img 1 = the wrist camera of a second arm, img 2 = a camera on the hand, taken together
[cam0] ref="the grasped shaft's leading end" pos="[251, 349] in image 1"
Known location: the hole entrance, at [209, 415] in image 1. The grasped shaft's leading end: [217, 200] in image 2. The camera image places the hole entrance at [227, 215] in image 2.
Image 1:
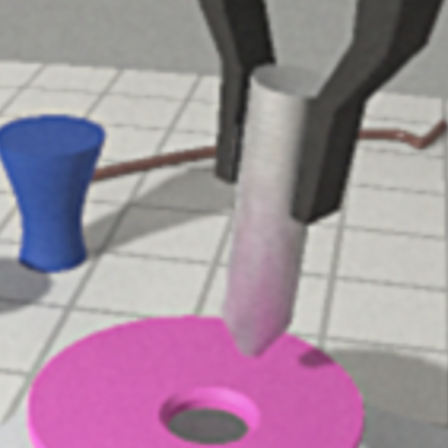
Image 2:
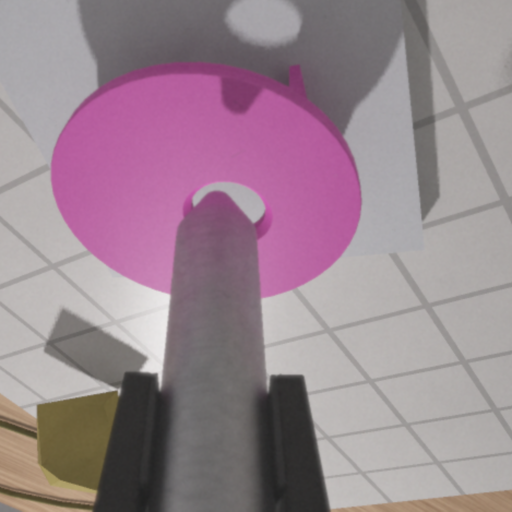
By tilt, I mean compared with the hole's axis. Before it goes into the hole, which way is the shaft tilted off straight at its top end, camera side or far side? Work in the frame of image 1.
Camera side
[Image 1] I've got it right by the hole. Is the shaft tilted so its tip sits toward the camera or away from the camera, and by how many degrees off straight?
Tip away from the camera, 4°
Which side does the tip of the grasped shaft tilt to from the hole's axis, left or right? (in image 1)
left
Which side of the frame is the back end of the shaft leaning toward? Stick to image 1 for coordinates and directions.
Right
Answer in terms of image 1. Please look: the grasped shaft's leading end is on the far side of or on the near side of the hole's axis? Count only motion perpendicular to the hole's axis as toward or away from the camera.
far side
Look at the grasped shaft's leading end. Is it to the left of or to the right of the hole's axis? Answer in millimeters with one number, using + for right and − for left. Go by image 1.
9.5
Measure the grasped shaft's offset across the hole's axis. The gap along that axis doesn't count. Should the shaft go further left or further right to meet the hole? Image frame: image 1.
left
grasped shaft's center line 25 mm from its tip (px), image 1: [264, 264]
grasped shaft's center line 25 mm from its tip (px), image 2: [215, 292]
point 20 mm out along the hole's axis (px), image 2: [219, 276]
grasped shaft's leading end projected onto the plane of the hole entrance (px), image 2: [222, 169]
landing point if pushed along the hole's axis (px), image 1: [248, 386]
